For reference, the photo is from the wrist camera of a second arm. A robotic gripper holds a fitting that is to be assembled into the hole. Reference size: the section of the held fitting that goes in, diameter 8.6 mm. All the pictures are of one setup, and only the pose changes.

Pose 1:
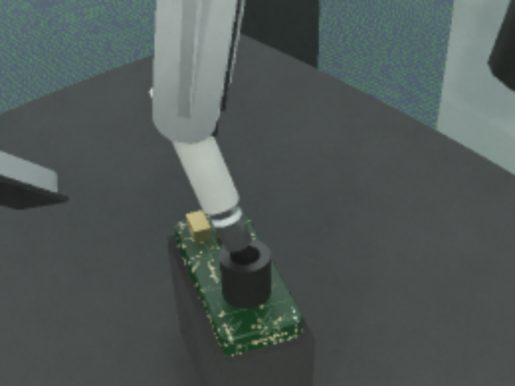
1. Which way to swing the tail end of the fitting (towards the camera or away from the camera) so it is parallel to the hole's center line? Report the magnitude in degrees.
towards, 9°

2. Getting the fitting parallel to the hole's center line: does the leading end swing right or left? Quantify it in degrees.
left, 18°

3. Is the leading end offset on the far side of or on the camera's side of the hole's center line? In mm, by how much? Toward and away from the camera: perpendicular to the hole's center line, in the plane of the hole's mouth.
far side, 0.3 mm
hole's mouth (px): (244, 254)
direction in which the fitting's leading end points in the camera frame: [0.33, 0.71, 0.62]

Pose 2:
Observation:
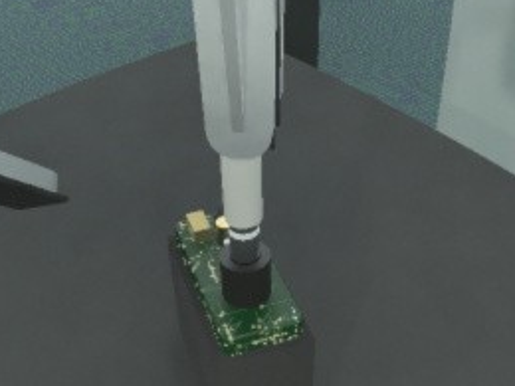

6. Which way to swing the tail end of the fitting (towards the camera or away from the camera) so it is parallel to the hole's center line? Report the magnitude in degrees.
0°

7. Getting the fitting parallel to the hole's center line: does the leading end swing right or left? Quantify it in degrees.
0°

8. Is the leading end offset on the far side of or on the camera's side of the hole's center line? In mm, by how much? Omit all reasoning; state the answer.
0.0 mm
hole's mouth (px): (244, 254)
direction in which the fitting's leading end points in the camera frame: [0.02, 0.65, 0.76]

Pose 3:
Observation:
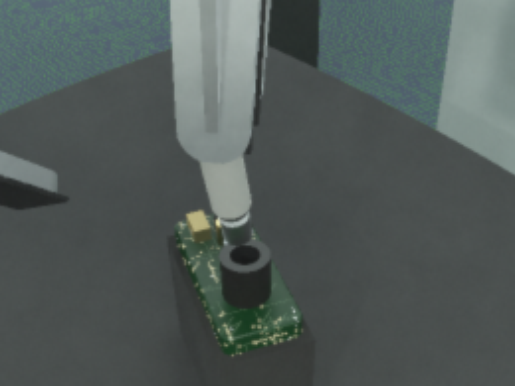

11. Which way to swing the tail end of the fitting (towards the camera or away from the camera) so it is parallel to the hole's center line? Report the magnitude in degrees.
away, 14°

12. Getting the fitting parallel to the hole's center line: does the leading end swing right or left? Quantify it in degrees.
left, 6°

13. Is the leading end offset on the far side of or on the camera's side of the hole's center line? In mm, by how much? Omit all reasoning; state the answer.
camera's side, 1.8 mm
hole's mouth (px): (244, 254)
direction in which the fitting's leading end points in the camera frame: [0.11, 0.44, 0.89]

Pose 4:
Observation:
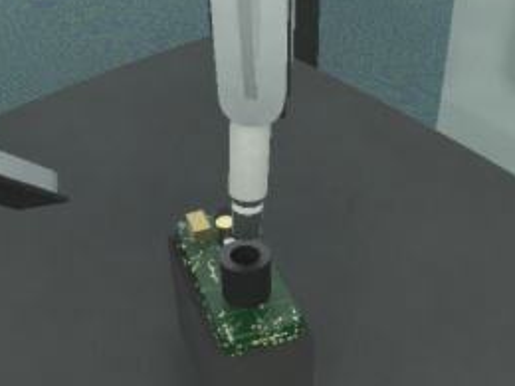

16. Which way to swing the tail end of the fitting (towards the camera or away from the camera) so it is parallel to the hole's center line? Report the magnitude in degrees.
towards, 5°

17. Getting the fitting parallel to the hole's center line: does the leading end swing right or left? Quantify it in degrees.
right, 4°

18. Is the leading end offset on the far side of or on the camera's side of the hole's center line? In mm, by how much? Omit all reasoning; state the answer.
far side, 4.1 mm
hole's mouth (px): (244, 254)
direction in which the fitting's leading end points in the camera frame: [-0.04, 0.71, 0.70]
